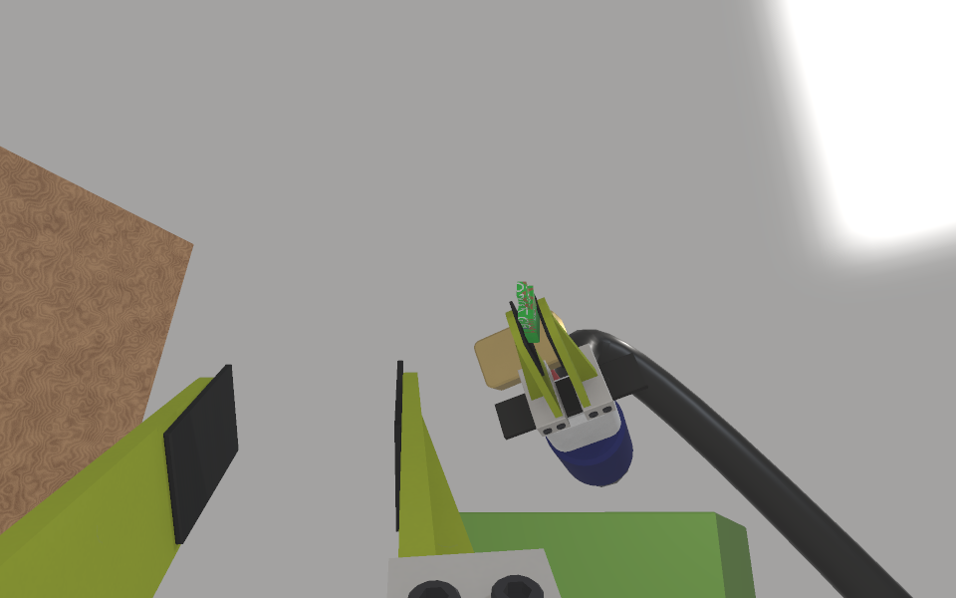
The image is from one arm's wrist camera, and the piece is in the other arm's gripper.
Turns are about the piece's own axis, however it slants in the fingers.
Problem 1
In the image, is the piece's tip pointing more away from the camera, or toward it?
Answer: Toward
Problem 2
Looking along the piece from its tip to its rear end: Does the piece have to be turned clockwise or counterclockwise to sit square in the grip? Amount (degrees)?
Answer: Counterclockwise, 19°
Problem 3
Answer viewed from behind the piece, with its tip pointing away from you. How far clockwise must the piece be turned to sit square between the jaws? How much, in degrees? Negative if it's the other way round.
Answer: 19
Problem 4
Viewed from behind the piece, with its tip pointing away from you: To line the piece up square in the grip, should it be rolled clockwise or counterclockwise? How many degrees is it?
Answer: Clockwise, 19°
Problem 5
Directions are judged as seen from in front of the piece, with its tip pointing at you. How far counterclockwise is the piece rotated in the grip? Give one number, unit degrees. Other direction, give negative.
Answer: -19
